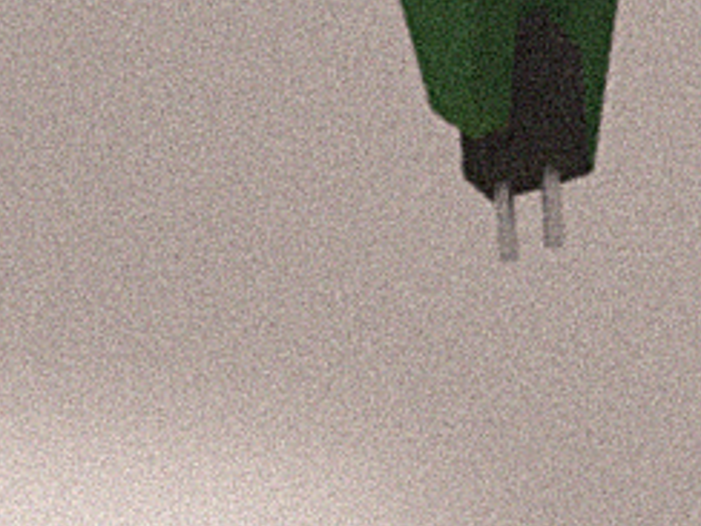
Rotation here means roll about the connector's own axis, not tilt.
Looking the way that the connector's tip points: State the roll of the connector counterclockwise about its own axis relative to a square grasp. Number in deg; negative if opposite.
+9
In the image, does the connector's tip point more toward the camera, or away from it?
Toward
